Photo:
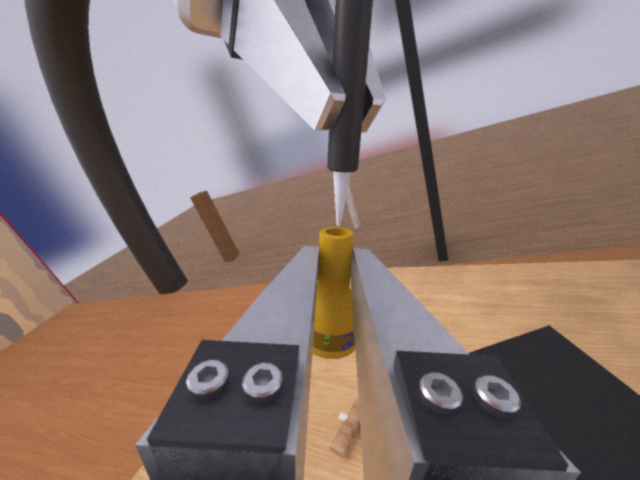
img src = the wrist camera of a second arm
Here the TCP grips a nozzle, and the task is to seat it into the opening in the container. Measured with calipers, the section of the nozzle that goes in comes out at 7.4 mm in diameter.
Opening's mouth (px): (336, 231)
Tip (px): (338, 225)
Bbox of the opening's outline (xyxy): [325, 228, 348, 236]
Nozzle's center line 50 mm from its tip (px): (347, 97)
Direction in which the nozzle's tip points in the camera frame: [-0.04, 0.93, 0.35]
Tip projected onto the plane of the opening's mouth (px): (338, 227)
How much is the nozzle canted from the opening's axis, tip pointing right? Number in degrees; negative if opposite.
0
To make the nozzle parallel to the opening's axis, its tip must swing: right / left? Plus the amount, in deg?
0°
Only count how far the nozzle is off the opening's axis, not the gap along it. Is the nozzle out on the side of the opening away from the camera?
Yes
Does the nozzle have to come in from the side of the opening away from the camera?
Yes
